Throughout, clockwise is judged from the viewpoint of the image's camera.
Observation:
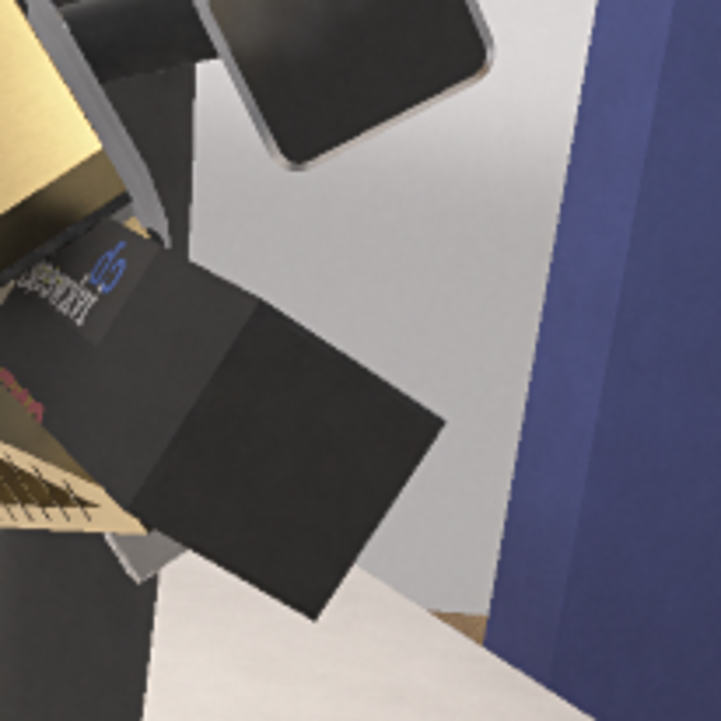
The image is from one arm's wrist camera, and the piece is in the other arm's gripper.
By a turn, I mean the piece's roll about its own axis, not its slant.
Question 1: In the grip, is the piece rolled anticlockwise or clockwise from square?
anticlockwise
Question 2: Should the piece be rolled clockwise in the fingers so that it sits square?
yes
